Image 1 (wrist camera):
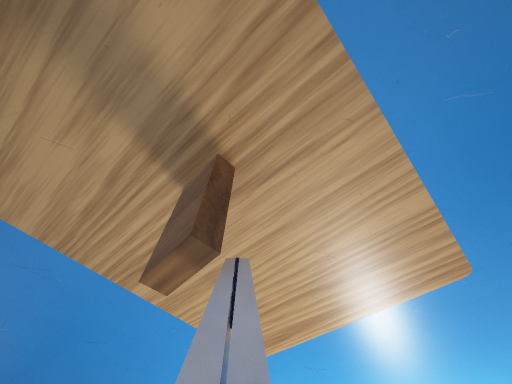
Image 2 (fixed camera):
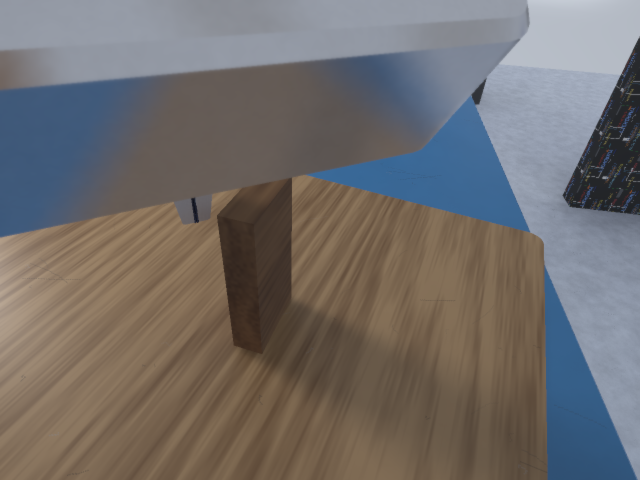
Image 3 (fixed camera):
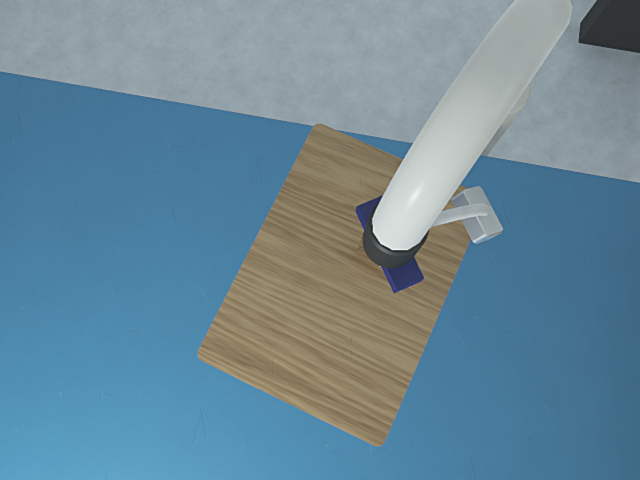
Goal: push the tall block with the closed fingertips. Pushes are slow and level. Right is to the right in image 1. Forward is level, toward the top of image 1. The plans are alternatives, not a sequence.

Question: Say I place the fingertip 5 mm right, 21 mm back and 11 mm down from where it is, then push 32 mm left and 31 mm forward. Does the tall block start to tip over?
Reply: Yes

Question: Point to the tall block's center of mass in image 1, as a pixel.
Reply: (196, 213)

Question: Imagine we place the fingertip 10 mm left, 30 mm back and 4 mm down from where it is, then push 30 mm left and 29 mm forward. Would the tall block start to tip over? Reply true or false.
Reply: true

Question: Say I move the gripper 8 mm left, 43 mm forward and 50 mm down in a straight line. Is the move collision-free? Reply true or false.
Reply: false

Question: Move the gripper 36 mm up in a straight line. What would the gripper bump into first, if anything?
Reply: Nothing

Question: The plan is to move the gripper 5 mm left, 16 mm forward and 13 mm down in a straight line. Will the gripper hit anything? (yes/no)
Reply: yes
